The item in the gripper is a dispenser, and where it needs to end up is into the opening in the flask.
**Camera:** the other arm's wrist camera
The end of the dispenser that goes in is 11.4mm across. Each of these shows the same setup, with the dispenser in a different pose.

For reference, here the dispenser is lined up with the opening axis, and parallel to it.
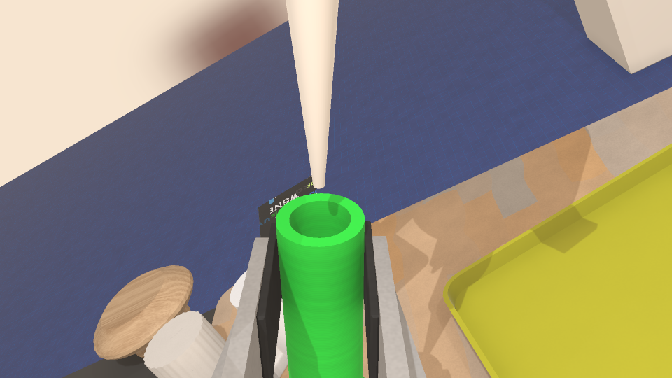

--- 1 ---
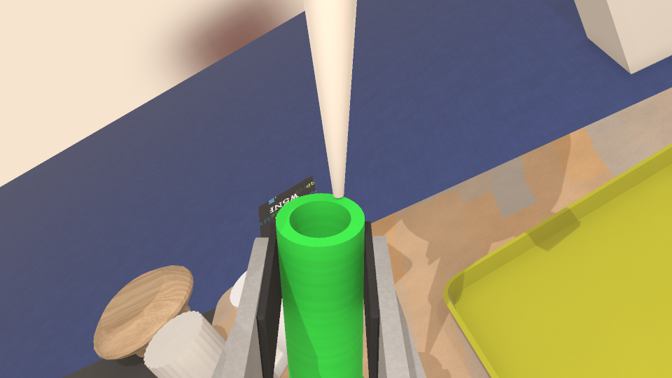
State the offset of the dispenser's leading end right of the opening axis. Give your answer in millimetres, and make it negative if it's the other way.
4
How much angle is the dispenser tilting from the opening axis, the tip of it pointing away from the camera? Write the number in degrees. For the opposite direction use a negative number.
-2
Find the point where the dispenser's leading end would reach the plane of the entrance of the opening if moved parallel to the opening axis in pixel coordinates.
(338, 197)
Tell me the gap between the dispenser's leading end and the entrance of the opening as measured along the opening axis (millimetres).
0

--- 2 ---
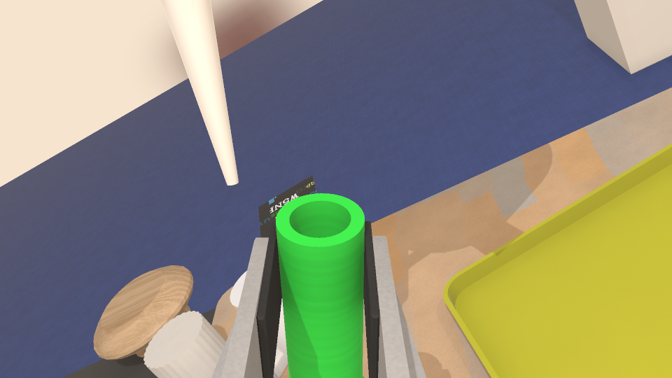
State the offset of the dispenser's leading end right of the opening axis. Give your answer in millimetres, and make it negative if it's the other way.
-17
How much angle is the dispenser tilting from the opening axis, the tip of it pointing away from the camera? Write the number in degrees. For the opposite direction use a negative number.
-15
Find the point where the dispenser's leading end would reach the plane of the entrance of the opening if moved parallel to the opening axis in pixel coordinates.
(238, 226)
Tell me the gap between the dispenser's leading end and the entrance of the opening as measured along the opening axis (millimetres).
11
